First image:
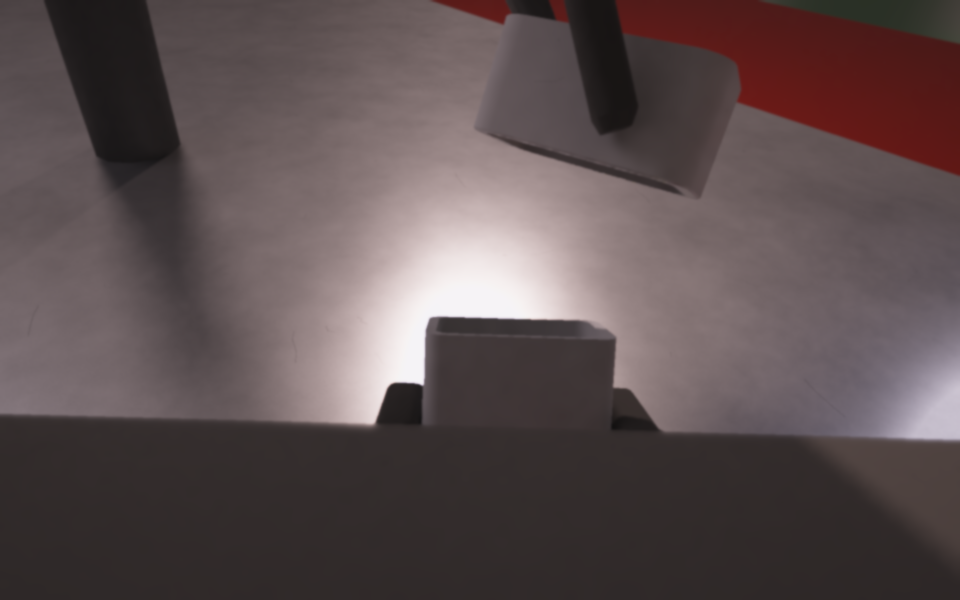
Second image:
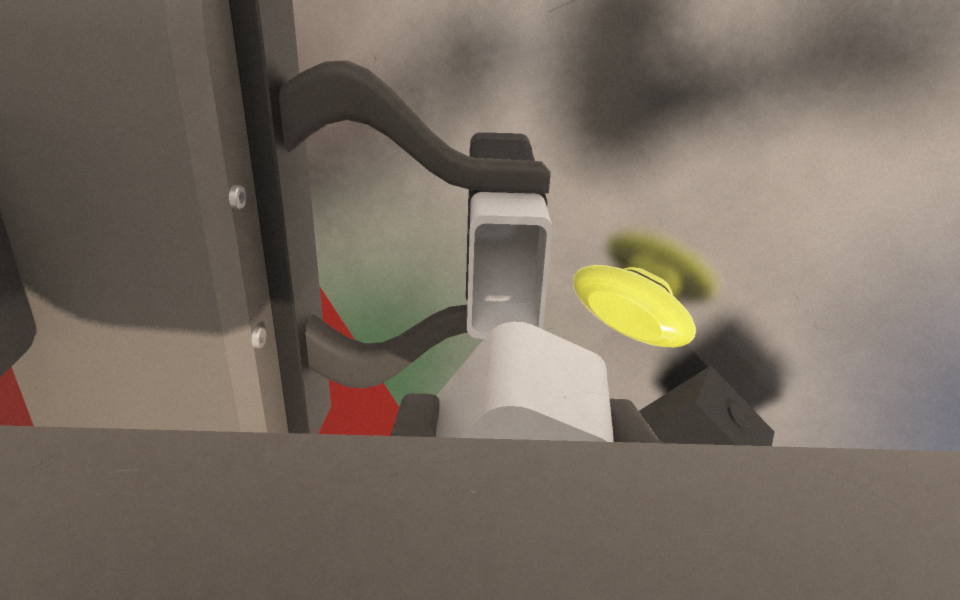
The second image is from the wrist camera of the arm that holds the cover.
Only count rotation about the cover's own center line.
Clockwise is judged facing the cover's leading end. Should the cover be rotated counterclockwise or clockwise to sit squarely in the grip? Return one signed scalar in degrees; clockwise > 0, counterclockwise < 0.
+27
